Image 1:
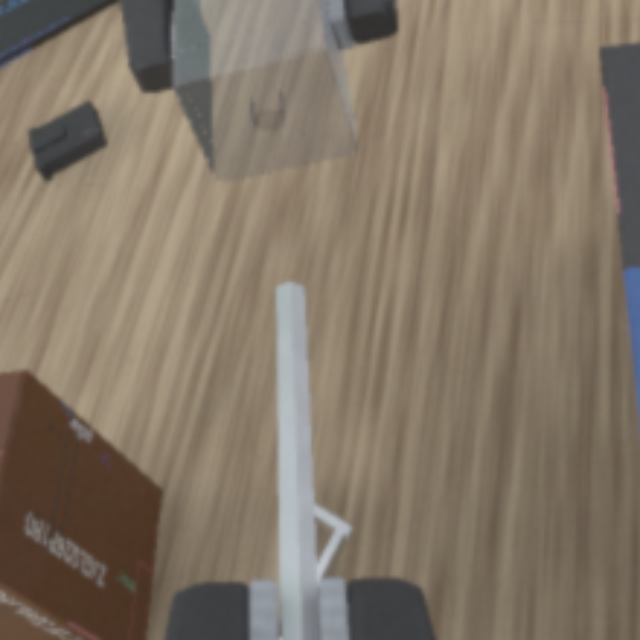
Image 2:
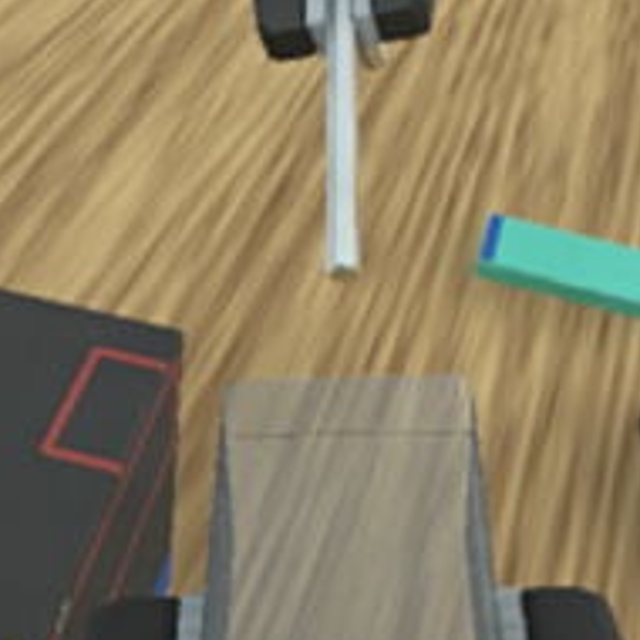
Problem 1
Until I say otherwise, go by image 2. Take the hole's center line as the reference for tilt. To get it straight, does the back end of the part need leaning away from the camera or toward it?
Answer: Away from the camera

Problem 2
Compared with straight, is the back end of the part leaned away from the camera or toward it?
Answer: Toward the camera

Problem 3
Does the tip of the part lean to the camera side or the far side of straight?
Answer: It leans to the far side, by 11°.

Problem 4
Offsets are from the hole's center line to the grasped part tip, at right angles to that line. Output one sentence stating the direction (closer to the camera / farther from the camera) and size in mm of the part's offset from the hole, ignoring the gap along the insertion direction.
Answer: The part is 2.7 mm farther from the camera.
